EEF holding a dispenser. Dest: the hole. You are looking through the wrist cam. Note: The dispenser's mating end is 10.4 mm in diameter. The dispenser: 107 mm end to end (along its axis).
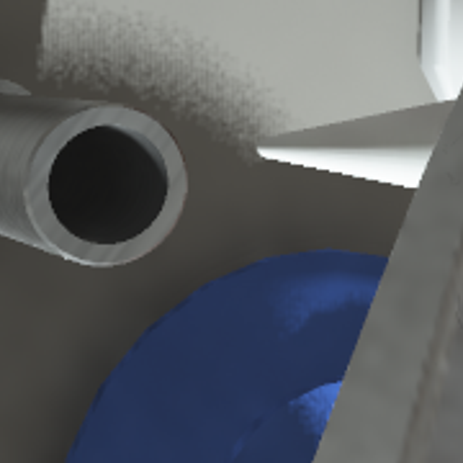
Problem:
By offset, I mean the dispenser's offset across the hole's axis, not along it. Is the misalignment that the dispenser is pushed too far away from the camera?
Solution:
Yes

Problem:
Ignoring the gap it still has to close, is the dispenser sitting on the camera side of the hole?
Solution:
No

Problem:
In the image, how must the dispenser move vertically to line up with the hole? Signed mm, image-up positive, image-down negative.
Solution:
-6.4 mm

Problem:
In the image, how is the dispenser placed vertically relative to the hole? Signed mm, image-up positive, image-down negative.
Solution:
+6.4 mm

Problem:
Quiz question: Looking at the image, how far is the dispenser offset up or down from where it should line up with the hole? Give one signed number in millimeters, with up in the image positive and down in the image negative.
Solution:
+6.4 mm

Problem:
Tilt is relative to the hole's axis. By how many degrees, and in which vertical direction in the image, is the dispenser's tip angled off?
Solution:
3° down

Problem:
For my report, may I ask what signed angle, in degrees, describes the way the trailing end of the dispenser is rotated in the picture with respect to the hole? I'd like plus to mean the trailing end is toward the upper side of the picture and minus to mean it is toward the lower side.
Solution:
+3°

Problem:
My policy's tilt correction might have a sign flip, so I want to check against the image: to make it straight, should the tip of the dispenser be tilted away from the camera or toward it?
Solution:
The tip should be tilted away from the camera.

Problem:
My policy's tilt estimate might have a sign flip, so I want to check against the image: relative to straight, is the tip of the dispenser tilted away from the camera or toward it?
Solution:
The tip is tilted toward the camera.
